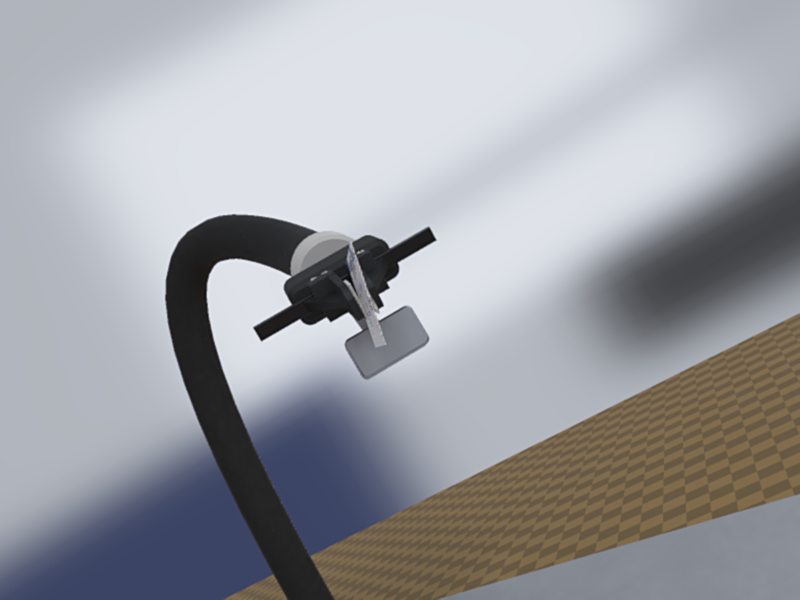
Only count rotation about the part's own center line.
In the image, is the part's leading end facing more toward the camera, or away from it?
toward
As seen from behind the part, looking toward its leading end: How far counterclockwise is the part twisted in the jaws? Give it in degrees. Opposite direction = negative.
12
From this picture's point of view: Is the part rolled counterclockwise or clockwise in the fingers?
clockwise
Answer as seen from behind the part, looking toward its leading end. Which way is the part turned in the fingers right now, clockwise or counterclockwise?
counterclockwise
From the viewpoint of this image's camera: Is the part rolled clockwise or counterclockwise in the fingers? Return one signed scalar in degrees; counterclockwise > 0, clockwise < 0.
-12
